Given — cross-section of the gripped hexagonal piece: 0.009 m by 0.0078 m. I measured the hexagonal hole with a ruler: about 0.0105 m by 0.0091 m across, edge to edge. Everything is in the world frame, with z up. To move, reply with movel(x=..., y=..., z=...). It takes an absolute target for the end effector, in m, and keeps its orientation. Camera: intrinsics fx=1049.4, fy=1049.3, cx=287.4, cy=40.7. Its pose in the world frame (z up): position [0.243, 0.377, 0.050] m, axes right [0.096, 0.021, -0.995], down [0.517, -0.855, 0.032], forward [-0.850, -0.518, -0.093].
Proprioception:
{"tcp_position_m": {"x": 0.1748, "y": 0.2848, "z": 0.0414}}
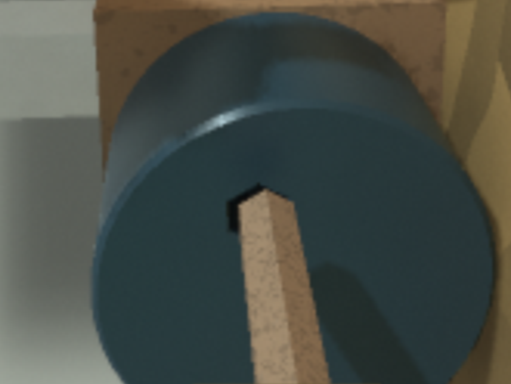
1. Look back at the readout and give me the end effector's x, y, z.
{"x": 0.1748, "y": 0.2848, "z": 0.0414}

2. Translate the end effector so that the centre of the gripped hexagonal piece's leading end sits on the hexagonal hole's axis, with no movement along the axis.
movel(x=0.1758, y=0.2801, z=0.0418)
